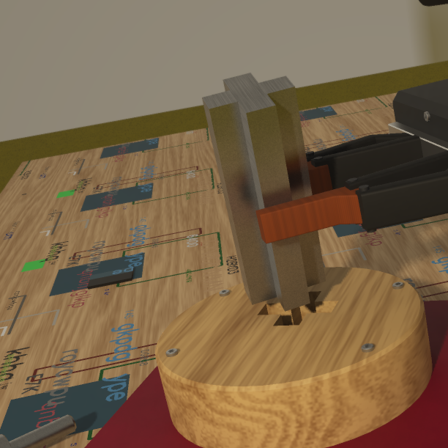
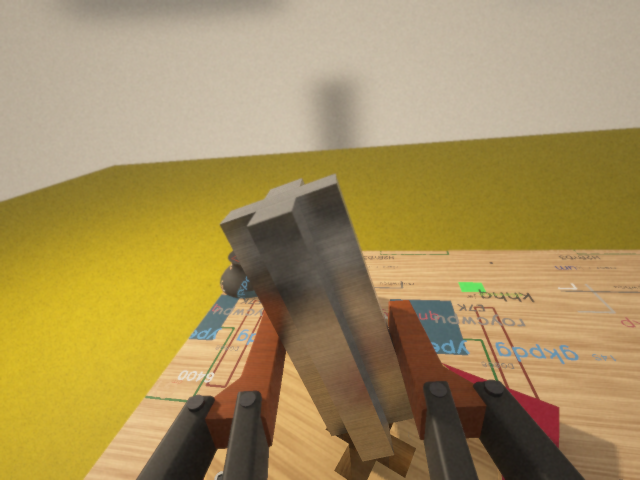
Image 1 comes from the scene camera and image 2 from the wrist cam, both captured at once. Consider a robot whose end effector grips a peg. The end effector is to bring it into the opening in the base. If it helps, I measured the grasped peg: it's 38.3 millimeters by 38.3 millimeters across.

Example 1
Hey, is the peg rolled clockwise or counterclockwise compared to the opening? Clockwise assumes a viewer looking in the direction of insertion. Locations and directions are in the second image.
Counterclockwise

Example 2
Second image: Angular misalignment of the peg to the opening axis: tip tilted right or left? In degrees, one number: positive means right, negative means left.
14

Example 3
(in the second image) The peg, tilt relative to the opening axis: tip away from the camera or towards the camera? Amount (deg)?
Towards, 1 deg

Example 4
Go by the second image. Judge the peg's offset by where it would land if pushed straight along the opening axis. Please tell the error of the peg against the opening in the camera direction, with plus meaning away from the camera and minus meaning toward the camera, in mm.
+4 mm

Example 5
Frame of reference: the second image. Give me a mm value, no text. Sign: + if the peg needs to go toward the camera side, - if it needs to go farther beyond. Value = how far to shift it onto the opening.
4

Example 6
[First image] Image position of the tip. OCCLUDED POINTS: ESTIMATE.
[285, 285]

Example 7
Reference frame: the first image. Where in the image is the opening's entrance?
[297, 307]

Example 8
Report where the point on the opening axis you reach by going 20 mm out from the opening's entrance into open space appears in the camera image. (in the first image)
[290, 271]

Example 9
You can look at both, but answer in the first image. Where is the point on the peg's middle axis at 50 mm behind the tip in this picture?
[269, 200]

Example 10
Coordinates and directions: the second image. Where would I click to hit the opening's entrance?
[368, 438]

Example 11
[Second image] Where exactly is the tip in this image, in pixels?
[371, 413]

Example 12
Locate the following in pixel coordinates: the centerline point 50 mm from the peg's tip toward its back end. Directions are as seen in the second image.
[335, 329]

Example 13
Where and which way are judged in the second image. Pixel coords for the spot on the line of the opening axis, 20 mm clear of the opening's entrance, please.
[367, 410]

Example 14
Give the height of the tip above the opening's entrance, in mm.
12 mm

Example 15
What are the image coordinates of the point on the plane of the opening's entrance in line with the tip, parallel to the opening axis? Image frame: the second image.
[372, 430]

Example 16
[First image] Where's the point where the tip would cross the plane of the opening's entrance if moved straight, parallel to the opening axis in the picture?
[289, 308]
